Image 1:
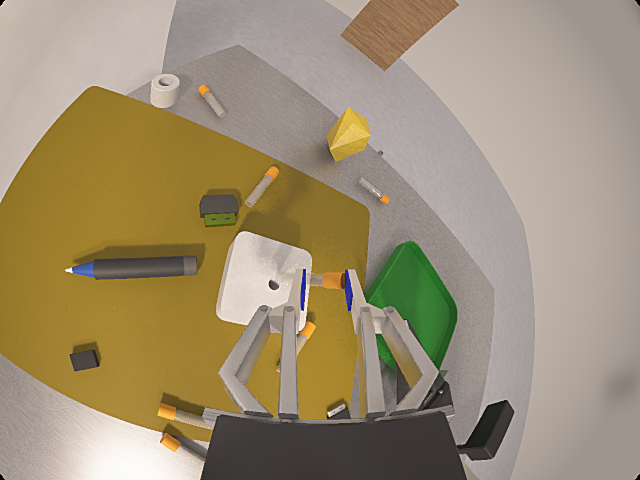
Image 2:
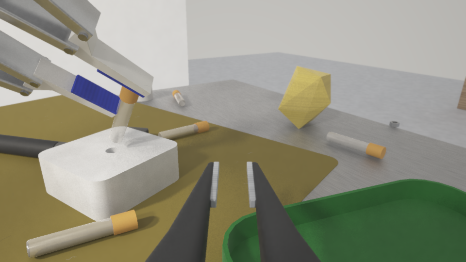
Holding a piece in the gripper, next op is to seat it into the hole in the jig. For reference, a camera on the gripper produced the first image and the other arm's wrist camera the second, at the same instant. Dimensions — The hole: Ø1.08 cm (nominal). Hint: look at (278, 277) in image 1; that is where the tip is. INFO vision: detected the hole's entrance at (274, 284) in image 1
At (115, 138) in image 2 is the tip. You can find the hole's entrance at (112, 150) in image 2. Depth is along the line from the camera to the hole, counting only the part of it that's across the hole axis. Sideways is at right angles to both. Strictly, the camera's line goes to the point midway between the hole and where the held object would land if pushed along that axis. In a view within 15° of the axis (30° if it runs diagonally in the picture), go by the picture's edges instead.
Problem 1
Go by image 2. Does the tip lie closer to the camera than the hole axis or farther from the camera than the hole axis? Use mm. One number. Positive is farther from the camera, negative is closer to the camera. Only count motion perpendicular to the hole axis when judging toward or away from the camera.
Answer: +3

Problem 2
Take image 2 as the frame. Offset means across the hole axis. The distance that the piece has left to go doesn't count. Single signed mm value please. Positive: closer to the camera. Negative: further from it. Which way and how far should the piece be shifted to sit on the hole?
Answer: 3

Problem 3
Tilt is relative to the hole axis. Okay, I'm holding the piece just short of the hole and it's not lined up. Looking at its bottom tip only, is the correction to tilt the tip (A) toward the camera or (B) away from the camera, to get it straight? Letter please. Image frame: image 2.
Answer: A

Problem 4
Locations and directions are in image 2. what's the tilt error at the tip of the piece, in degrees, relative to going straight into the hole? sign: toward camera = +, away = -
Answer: -31°

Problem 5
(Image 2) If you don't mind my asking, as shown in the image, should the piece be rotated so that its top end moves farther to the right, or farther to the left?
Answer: Its top end should move 15° farther to the left.

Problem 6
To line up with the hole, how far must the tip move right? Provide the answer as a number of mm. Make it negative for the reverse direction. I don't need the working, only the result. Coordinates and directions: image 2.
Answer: -3

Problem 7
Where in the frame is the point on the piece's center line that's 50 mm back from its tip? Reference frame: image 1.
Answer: (331, 280)

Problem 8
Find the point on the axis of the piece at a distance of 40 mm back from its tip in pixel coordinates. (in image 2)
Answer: (127, 102)

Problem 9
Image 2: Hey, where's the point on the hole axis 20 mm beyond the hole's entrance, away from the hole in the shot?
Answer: (109, 126)

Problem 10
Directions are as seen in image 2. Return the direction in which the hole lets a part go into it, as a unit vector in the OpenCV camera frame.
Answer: [-0.01, 0.93, 0.36]

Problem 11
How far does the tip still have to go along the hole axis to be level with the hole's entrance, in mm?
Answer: 9 mm

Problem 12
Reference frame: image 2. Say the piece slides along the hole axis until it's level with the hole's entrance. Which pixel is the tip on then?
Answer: (117, 148)

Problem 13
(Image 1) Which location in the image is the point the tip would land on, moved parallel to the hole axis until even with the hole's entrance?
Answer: (274, 279)

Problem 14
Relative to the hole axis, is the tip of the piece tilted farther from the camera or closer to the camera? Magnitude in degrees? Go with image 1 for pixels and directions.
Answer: Closer, 26 degrees

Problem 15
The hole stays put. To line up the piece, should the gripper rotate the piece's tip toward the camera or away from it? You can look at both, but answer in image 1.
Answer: Rotate the tip 26° away from the camera.
